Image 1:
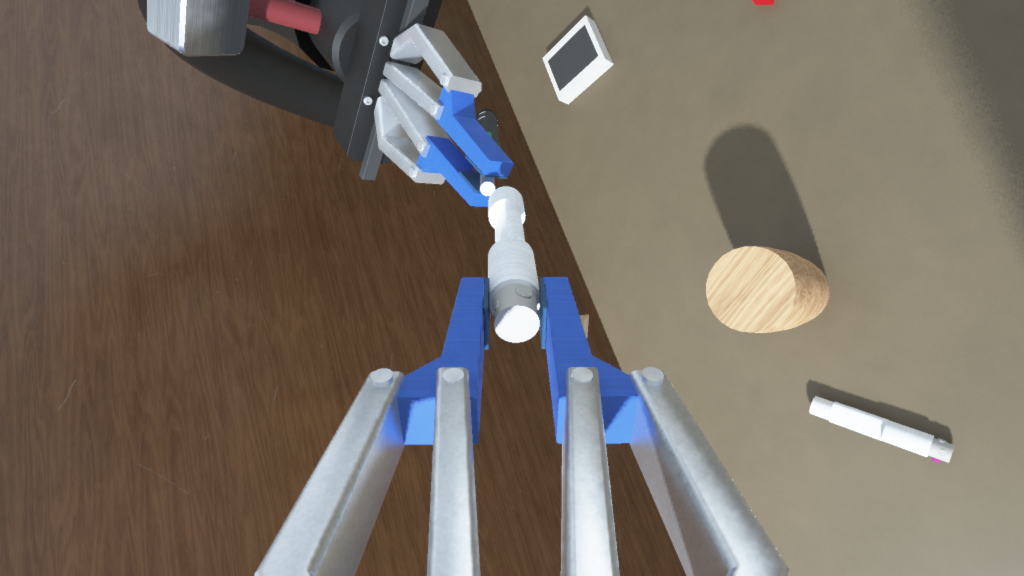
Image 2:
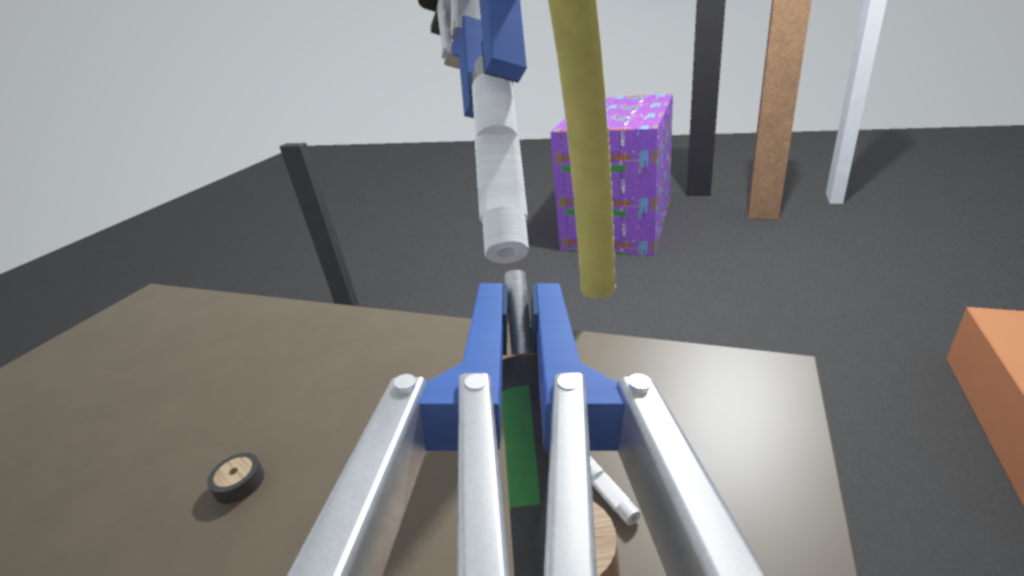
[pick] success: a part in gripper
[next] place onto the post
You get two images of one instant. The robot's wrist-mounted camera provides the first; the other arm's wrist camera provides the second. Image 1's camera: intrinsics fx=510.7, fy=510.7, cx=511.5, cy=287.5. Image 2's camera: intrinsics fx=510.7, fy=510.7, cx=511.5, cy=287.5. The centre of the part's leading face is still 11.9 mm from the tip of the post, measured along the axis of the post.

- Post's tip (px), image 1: (487, 188)
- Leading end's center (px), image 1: (505, 202)
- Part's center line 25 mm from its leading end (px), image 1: (508, 228)
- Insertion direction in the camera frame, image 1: [-0.05, -0.53, 0.84]
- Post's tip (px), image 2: (514, 274)
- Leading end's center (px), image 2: (506, 253)
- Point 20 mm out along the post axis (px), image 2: (509, 219)
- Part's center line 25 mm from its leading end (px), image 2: (501, 190)
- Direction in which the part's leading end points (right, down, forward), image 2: [0.08, 0.90, -0.43]
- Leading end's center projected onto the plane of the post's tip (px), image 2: (509, 285)
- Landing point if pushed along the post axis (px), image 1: (504, 191)

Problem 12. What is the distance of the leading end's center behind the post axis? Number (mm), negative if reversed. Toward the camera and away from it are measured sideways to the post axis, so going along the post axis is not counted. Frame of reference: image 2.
7.4

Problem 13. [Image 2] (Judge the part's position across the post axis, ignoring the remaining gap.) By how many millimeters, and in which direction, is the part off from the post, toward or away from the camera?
7.4 mm away from the camera

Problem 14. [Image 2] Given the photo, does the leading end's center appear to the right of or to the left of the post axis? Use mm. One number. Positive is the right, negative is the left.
-1.9

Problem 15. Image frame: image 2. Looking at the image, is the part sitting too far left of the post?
Yes

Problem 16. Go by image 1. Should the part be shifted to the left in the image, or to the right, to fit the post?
It should be shifted to the left.

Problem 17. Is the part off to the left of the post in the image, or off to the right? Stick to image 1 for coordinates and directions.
It's off to the right.
